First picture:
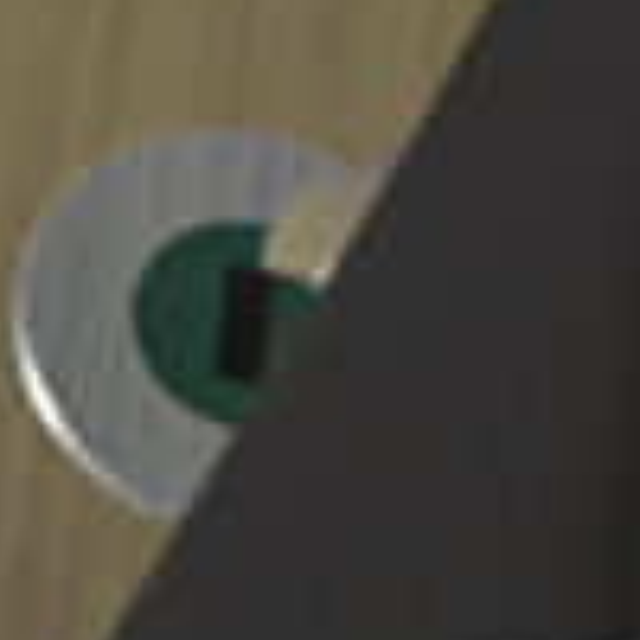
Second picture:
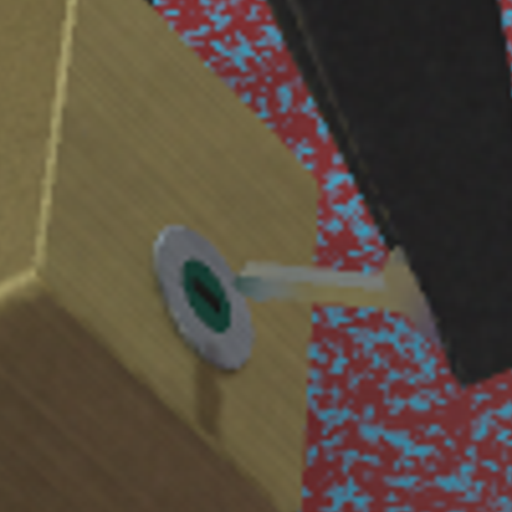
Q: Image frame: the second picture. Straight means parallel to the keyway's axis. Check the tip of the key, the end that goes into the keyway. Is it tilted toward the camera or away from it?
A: Away from it
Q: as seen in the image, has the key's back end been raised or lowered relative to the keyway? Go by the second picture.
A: it's been lowered.
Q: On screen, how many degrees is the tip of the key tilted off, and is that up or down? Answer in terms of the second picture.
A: 24°, up
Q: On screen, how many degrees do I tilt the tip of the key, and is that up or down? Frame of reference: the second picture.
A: 24°, down
